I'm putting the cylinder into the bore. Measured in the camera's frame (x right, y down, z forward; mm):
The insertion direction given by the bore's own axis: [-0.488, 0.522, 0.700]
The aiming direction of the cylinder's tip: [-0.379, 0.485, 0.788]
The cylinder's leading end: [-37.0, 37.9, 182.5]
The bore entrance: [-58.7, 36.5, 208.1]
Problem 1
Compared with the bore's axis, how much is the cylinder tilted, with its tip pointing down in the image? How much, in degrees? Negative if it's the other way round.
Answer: -5

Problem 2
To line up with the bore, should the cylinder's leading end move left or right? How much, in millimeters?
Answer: left, 9 mm

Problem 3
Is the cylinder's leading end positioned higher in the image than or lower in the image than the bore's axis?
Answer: lower

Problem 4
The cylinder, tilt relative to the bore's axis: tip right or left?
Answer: right
